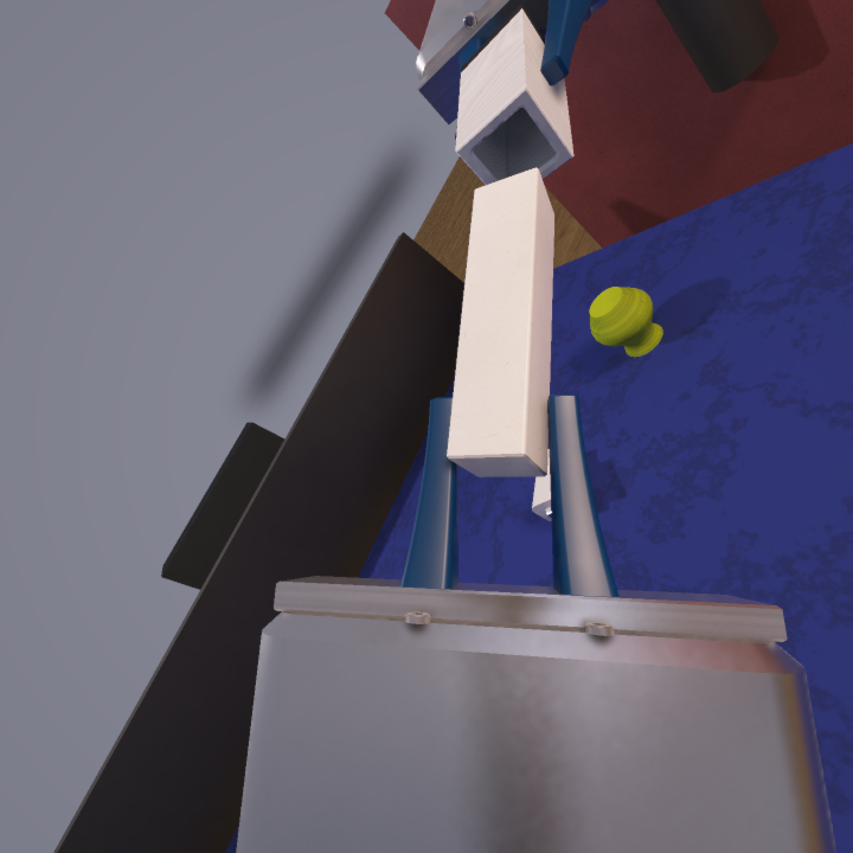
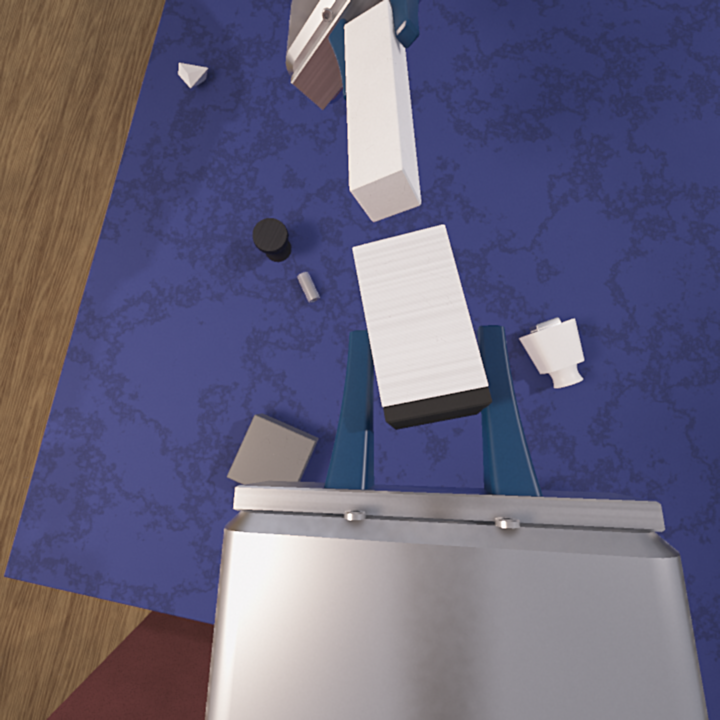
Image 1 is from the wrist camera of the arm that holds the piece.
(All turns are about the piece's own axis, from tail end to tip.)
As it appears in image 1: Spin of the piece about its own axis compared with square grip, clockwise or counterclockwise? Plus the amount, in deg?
20 deg counterclockwise
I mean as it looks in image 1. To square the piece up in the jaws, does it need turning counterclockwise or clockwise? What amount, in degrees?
20 deg clockwise
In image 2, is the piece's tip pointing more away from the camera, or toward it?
Toward
